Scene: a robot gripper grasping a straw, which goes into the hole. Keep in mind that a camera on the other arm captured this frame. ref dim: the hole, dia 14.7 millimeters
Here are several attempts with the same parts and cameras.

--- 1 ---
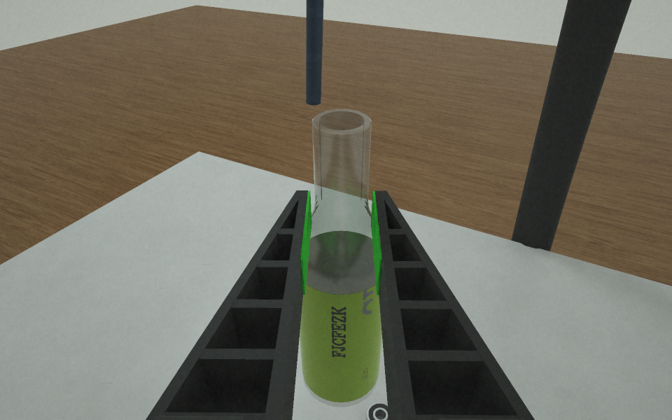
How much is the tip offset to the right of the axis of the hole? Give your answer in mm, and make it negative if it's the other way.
-9
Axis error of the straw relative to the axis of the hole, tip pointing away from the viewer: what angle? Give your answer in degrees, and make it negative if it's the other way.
3
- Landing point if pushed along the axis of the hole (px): (313, 115)

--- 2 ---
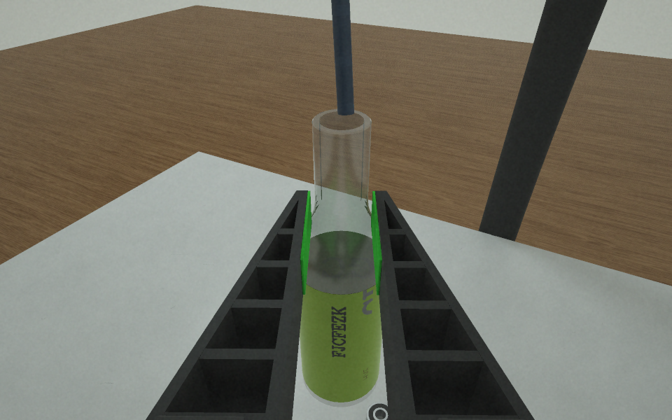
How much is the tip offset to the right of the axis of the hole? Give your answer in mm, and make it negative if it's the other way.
1
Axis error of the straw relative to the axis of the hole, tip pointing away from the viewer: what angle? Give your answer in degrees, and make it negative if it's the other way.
-10
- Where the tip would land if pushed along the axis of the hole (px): (345, 134)

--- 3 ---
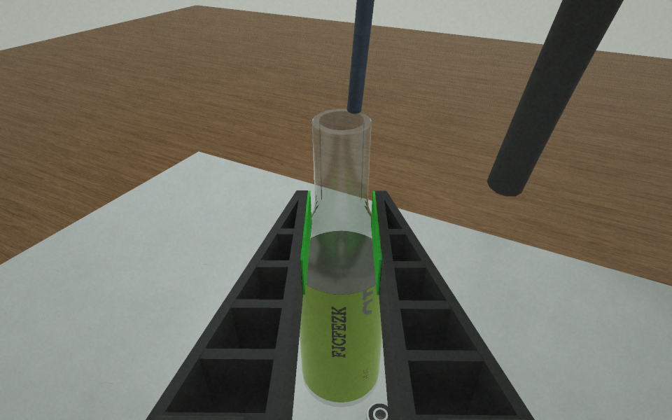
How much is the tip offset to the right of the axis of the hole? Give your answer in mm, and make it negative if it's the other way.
4
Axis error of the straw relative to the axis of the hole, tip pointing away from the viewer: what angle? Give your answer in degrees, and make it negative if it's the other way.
10
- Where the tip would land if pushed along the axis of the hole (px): (354, 111)

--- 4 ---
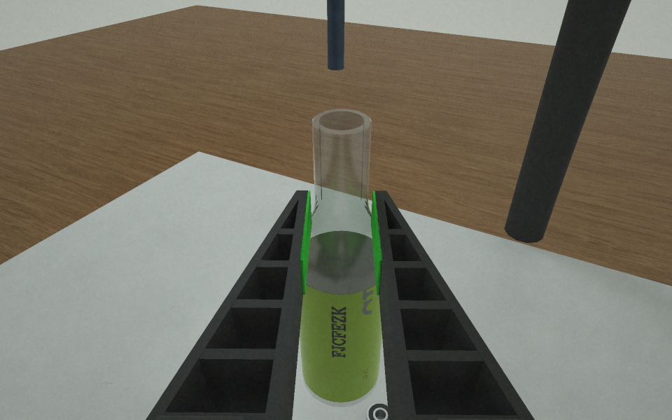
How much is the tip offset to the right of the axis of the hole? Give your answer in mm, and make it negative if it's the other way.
-2
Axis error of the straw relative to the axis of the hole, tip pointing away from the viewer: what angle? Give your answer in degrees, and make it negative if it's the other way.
0
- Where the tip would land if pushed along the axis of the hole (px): (336, 121)

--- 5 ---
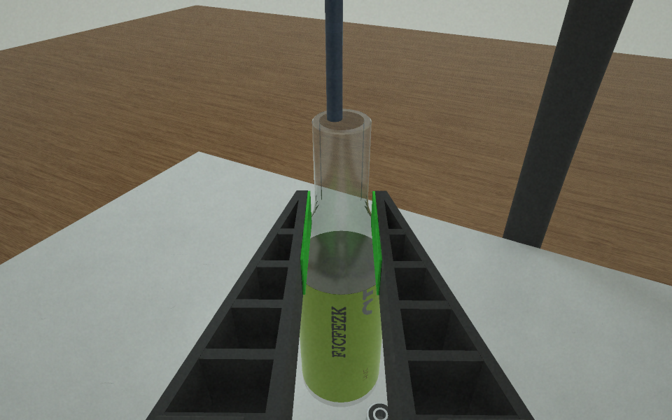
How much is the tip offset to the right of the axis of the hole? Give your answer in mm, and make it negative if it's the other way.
-2
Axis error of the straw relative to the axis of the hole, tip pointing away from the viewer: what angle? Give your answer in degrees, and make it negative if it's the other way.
0
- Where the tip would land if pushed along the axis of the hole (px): (334, 124)
